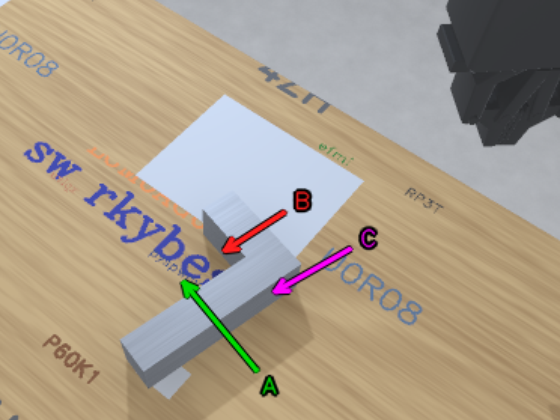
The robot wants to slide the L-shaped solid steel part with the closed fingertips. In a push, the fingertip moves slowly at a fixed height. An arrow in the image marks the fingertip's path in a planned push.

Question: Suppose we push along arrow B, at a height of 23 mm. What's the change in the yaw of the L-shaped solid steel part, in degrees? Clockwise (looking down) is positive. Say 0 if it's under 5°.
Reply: -14
